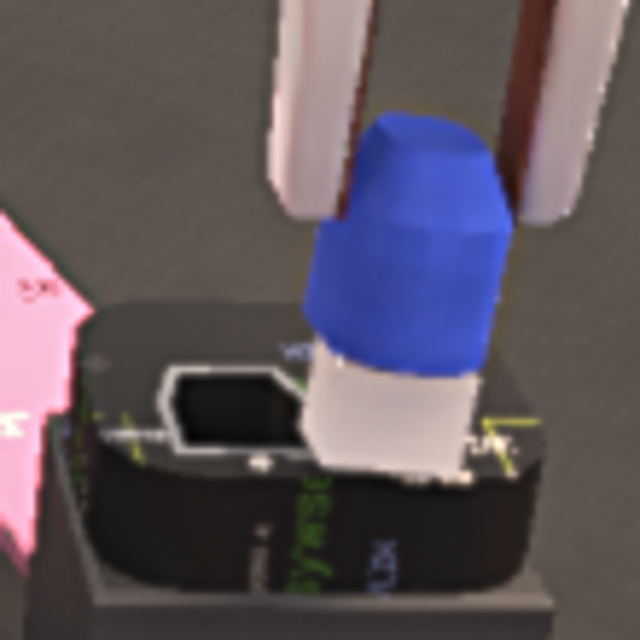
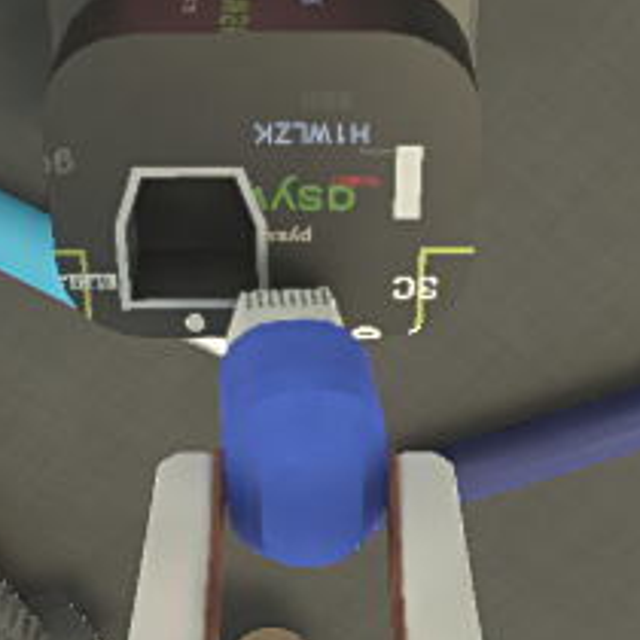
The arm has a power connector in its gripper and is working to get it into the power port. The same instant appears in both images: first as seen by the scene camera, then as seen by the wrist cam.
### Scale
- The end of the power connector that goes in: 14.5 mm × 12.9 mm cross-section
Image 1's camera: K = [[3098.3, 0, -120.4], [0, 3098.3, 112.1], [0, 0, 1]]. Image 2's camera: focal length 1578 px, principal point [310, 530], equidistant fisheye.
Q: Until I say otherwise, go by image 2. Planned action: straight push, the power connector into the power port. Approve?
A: Not yet. Tilt the power connector's back end 5 degrees to the left and 7 degrees away from the viewer, pivoting on its tip. Shift the power connector 11 mm to the left and 11 mm toward the viewer. Then slide it straight in.

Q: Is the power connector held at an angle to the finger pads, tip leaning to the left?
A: Yes
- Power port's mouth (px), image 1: [240, 410]
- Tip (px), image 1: [370, 442]
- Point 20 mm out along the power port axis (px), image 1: [262, 225]
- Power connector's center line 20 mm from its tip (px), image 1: [410, 241]
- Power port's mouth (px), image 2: [191, 239]
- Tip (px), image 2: [286, 350]
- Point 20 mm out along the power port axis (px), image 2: [178, 353]
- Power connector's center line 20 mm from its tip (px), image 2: [302, 452]
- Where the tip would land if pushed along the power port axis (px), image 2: [286, 331]
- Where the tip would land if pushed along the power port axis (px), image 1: [365, 473]

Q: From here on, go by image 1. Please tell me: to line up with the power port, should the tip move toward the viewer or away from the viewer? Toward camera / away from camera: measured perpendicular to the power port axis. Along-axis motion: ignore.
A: Away

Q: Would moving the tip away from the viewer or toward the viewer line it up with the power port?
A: Away
